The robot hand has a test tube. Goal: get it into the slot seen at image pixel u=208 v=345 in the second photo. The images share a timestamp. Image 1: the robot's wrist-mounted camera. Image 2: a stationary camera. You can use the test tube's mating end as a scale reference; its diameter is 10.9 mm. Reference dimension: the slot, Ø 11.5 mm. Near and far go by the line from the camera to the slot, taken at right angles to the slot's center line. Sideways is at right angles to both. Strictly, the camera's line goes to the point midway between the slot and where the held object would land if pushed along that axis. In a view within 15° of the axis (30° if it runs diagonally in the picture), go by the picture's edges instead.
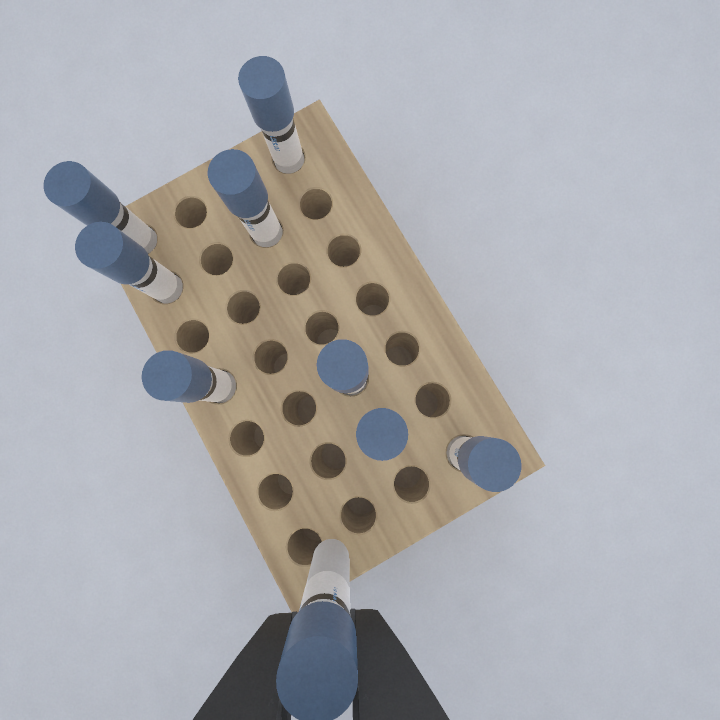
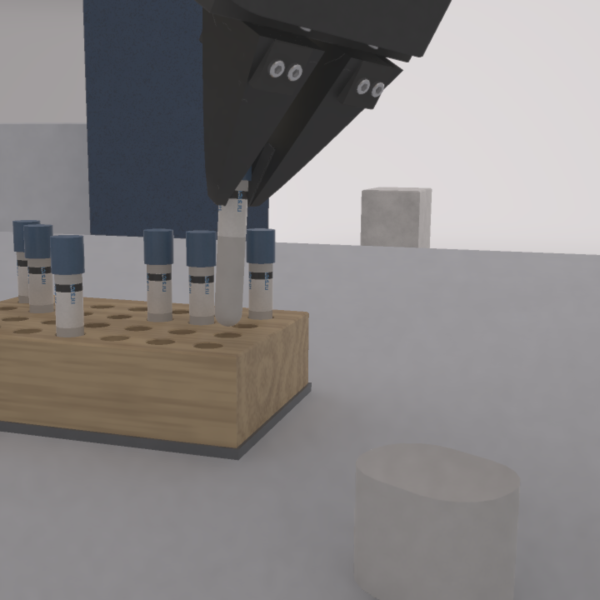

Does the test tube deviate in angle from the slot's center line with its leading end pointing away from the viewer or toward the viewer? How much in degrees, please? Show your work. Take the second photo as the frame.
If it were straight, the test tube would be seen about 78° from end-on
It's seen about 81° from end-on
Its back end leans 81 - 78 = 3° away from the viewer, so its leading end points toward the viewer
So: toward, 3°
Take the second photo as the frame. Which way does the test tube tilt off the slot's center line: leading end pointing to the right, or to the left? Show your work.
Leading end at (227, 326)
50 mm back along its center line: (233, 197)
If it were straight, that would be at (227, 197)
The difference has a component of 6.4 px to the right
At about 2.62 px/mm, that's 6.4 / 2.62 = 2.4 mm
Its back end leans asin(2.4 / 50) = 3° that way, so its leading end points to the left
So: left
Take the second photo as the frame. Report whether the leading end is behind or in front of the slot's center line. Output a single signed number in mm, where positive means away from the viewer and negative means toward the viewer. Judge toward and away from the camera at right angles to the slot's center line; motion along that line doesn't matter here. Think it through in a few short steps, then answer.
The second photo: leading end at (227, 326), slot at (208, 345)
The first photo: leading end at (331, 553), slot at (304, 547)
Let g be the gap along the axis, d the offset away from the second photo's camera, and s the offset to the right in the second photo
s ≈ 7.5 mm
In the second photo it looks 7.4 mm out along the axis: 0.97 g + 0.22 d = 7.4
In the first photo it looks -2.6 mm out along the axis: 0.29 g - 0.95 d + 0.13 s = -2.6
Solving: g = 6.3 mm, d = 5.7 mm
So: 5.7
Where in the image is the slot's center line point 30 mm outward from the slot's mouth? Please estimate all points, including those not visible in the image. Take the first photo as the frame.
(287, 578)
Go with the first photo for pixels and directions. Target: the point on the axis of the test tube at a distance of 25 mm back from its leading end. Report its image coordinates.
(328, 580)
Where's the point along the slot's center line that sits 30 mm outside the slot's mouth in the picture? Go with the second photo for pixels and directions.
(207, 268)
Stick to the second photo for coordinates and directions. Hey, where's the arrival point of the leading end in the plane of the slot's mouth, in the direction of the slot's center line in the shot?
(227, 341)
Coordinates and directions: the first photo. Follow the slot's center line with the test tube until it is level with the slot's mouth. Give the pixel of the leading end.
(333, 547)
